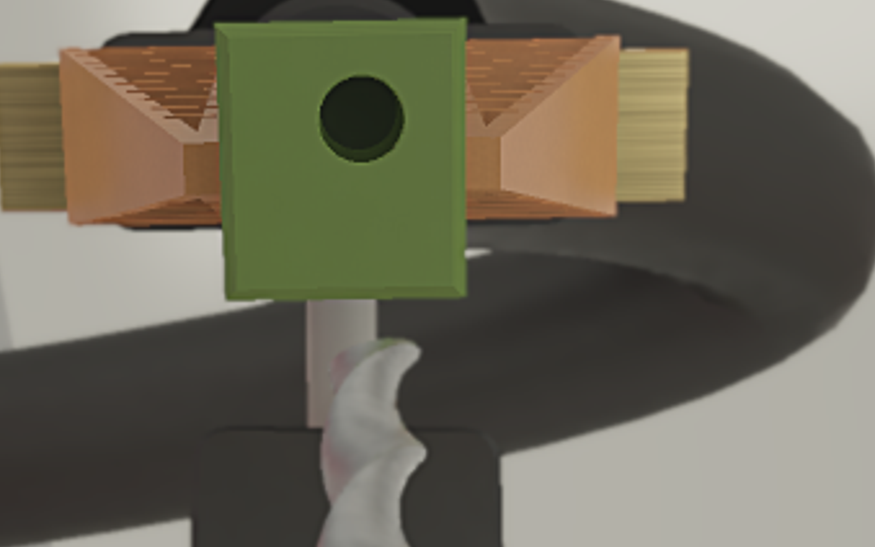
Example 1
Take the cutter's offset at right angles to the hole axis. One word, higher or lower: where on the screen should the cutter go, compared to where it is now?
higher

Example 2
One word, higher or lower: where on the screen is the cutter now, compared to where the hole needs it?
lower

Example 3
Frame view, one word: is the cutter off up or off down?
down

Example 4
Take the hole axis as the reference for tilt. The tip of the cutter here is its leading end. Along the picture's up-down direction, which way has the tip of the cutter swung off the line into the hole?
Upward

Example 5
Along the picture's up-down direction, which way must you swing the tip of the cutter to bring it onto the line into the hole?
Downward
